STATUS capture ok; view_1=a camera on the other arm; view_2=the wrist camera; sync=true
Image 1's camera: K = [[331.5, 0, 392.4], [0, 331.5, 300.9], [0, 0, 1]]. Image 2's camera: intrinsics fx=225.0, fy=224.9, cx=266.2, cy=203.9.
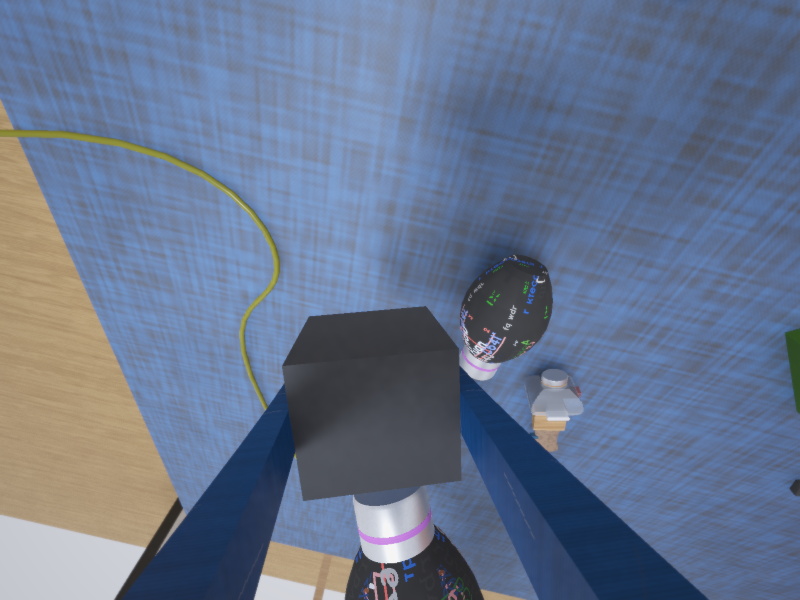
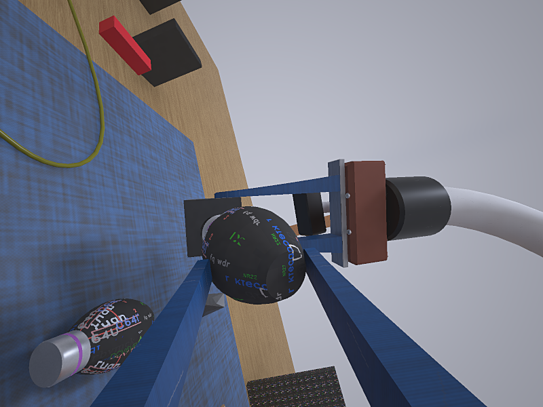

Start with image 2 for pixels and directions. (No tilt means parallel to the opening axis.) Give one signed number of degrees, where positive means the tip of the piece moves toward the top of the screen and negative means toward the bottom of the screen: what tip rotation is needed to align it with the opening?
-5
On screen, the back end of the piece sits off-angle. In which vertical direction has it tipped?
Down
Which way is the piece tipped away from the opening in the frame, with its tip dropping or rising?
rising
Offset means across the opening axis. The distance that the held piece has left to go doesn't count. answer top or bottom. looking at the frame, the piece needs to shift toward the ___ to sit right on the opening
bottom
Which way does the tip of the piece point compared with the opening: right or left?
Left
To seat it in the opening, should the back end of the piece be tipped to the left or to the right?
left
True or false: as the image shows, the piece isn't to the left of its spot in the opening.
True
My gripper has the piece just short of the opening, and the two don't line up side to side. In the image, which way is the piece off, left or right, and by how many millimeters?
Right, 1.1 mm
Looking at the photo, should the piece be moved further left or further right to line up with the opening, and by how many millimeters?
Further left, 1.1 mm
